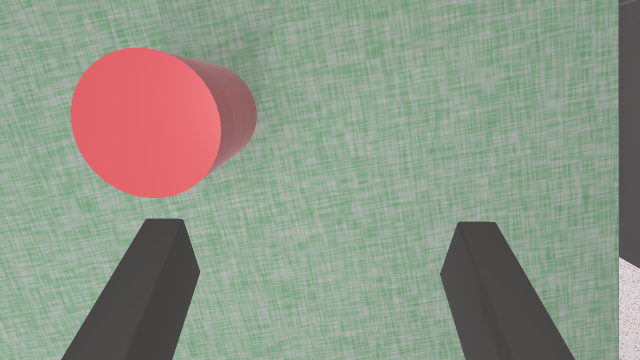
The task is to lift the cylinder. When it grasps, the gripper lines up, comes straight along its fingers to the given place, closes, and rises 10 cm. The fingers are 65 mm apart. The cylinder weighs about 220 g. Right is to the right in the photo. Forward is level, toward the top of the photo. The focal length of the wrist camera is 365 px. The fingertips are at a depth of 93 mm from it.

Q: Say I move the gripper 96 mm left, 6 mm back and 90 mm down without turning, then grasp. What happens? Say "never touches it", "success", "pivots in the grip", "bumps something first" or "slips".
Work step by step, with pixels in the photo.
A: Open fingertips: (63, 183) and (194, 184)
Their height above the table: 57 mm
Way in: a finger hits the cylinder at (180, 190).
Answer: bumps something first

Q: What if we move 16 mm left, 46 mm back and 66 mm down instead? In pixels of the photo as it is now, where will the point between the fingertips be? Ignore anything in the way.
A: (286, 280)

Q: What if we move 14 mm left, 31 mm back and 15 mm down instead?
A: (275, 319)
